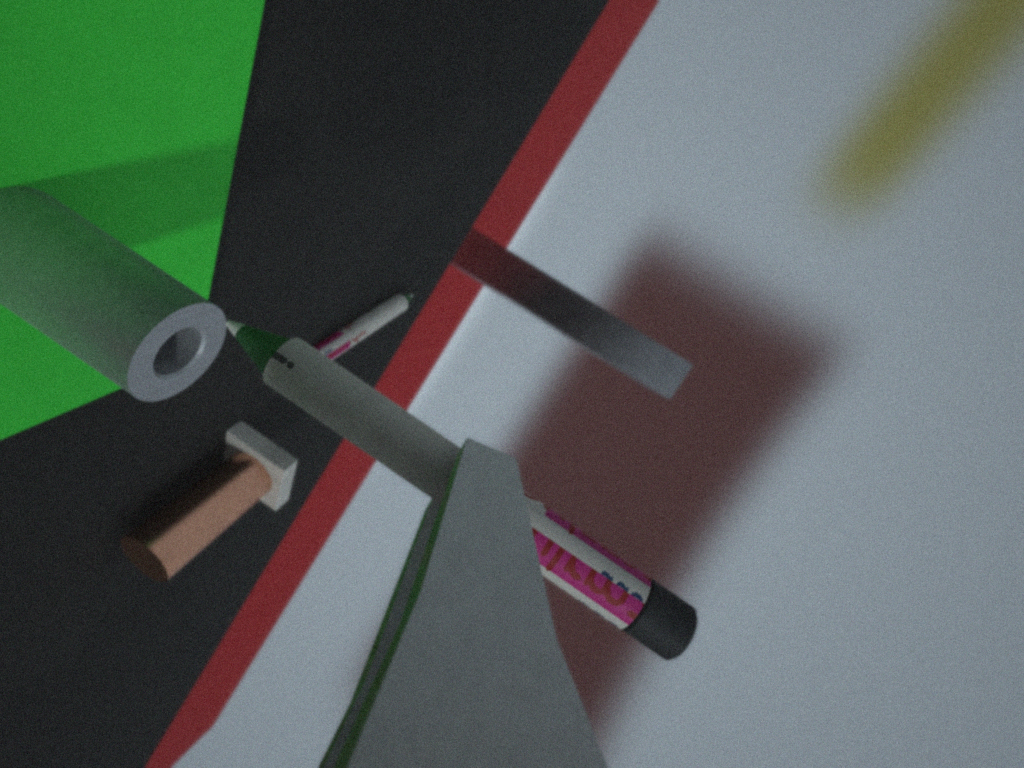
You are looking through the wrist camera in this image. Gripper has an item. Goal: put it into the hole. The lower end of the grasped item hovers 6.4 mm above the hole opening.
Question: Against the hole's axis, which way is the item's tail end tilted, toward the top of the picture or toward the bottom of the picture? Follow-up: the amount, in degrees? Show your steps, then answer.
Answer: Leading end at [227, 322]
50 mm back along its center line: [387, 432]
If it were straight, that would be at [388, 430]
The difference has a component of 2.4 px toward the bottom of the picture
At about 4.1 px/mm, that's 2.4 / 4.1 = 0.6 mm
Its tail end leans asin(0.6 / 50) = 1° that way, so its leading end points toward the top of the picture
=> 1° down
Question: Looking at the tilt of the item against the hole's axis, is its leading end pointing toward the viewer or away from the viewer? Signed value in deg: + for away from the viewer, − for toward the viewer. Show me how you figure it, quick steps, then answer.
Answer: If it were straight, the item would be seen about 60° from end-on
It's seen about 61° from end-on
Its tail end leans 61 - 60 = 1° away from the viewer, so its leading end points toward the viewer
=> -1
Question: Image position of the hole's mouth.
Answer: [180, 352]
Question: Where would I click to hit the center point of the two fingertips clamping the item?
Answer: [469, 481]
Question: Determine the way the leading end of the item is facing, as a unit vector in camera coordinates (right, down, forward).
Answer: [-0.83, -0.56, 0.06]
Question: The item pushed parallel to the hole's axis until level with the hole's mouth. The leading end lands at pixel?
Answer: [207, 309]
